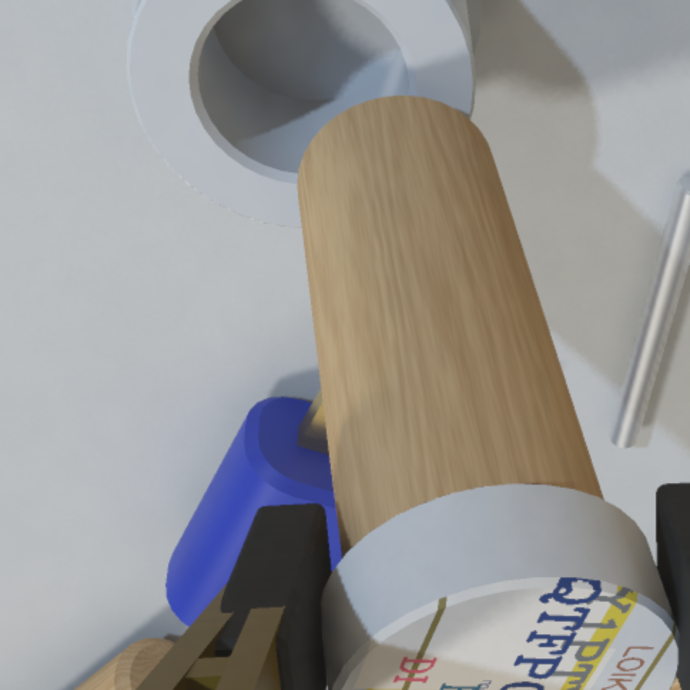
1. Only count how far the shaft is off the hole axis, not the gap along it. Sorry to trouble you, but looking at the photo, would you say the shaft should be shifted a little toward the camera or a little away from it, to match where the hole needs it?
toward
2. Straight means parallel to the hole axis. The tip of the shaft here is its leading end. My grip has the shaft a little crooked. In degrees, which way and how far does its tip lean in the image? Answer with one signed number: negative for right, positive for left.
6°
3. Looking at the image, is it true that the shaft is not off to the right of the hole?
No
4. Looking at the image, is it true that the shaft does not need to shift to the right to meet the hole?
Yes
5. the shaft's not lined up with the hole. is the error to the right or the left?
to the right
